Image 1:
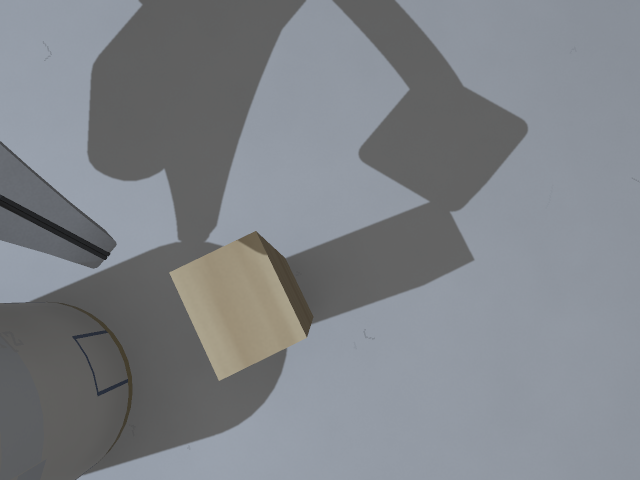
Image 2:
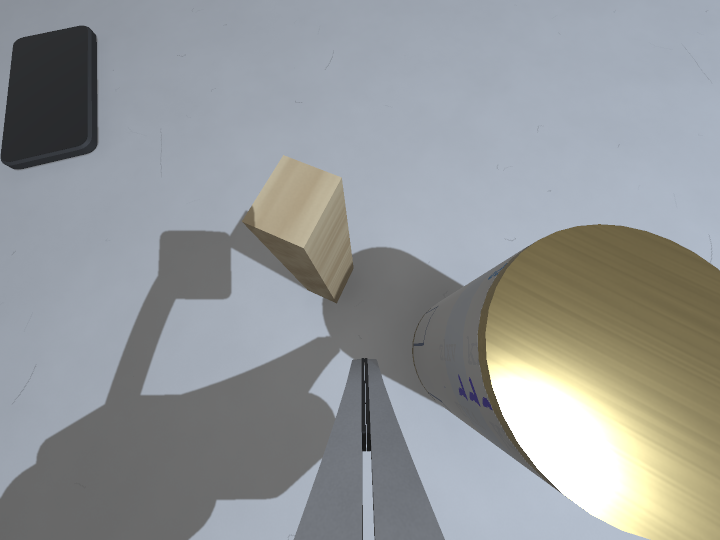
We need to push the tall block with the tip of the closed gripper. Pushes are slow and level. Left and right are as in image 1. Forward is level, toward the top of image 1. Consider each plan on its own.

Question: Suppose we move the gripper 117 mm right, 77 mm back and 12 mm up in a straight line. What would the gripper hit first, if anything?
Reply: The tall block

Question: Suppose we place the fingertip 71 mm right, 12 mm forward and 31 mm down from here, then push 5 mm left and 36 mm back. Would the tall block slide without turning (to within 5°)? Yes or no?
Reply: No
